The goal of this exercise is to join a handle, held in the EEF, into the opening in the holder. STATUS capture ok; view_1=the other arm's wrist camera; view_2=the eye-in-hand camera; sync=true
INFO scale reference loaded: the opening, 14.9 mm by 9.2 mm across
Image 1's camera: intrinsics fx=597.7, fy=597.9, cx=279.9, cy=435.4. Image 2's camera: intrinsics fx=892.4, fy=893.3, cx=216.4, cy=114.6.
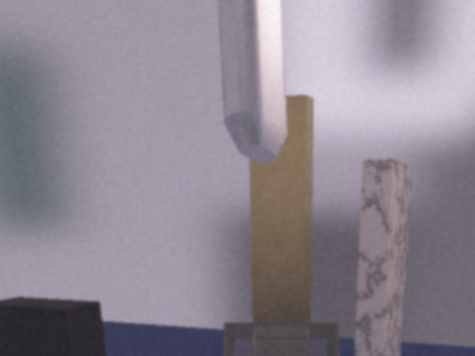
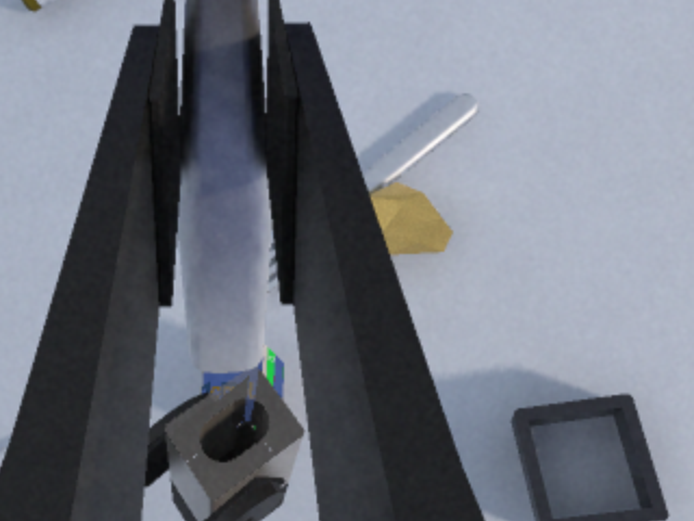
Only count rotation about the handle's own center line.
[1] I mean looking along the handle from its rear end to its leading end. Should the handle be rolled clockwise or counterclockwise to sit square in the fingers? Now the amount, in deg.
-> 2° clockwise
